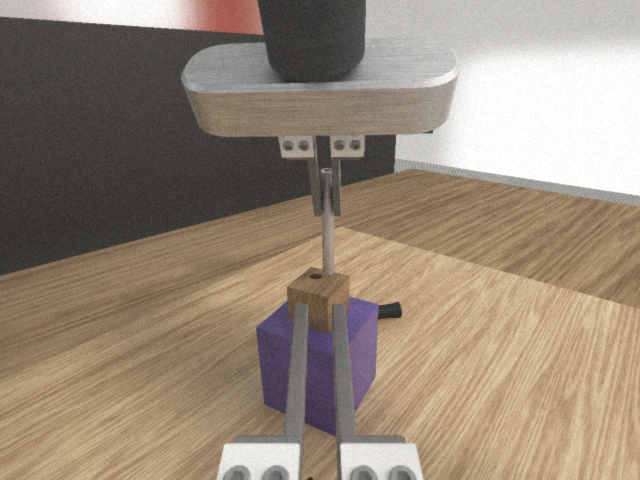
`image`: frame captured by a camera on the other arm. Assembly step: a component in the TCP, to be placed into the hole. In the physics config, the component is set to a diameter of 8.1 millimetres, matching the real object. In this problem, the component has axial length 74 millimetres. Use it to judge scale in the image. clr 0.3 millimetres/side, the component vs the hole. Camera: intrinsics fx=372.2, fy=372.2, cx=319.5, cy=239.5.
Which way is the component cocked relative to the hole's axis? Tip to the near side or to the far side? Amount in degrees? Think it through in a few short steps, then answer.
If it were straight, the component would be seen about 62° from end-on
It's seen about 55° from end-on
Its back end leans 62 - 55 = 7° to the near side, so its tip points to the far side
Answer: Far side, 7 degrees
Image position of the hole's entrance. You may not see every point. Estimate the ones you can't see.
(315, 276)
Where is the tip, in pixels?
(328, 271)
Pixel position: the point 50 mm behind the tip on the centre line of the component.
(327, 206)
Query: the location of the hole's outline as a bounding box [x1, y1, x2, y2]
[309, 273, 321, 278]
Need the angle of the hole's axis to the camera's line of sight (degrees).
62 degrees
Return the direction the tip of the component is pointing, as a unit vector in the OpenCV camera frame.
[0.02, 0.87, 0.50]
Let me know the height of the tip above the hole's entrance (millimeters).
5.1 mm
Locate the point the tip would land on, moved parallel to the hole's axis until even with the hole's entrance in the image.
(328, 278)
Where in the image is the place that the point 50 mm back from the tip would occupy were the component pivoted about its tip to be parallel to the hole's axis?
(327, 203)
